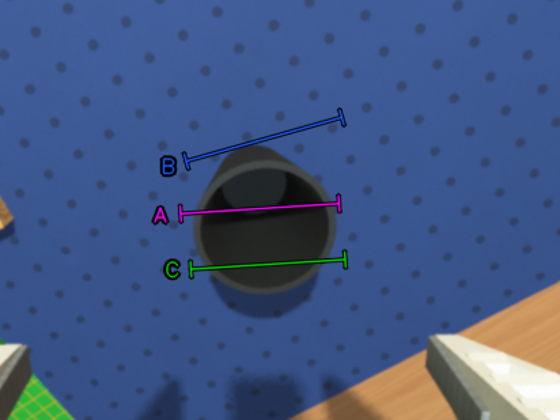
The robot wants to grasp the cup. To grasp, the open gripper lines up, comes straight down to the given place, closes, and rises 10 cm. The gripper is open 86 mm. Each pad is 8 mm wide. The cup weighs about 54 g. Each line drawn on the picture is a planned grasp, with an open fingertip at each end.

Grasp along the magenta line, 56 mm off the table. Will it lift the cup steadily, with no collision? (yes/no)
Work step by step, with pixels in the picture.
Open fingertips: (180, 213) and (339, 203)
Way in: clear.
The fingers overlap it by 30 mm from their tips.
Width at the pads: 67 mm
Once gripped, the pads press on it about 5° from head-on.
Weight: about 54 g
Center of mass: (257, 201), 3 mm horizontally from the middle of where it's gripped
The pads can hold that.
Answer: yes
